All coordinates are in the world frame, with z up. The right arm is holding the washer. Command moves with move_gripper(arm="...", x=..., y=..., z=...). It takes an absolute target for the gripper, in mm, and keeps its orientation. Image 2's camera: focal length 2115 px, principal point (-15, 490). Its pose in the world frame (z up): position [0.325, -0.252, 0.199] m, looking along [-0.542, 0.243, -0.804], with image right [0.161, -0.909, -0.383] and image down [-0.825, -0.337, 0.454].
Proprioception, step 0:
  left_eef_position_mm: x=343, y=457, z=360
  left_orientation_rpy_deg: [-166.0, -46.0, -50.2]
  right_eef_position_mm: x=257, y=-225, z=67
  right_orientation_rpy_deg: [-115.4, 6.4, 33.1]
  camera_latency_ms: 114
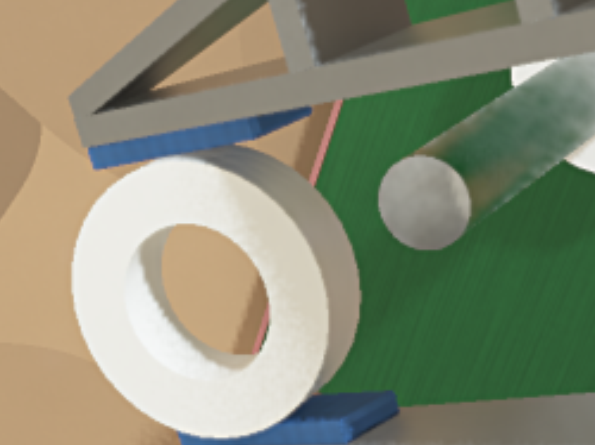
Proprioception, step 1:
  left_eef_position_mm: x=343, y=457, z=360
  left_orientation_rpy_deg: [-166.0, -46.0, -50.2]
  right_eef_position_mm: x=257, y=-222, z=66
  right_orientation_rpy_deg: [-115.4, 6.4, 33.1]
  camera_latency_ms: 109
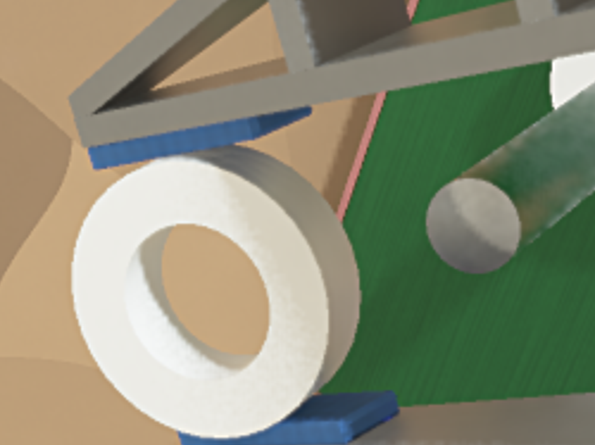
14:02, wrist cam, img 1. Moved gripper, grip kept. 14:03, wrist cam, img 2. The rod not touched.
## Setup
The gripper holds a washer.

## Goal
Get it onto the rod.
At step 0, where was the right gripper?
x=257, y=-225, z=67
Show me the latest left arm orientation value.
[-166.0, -46.0, -50.2]
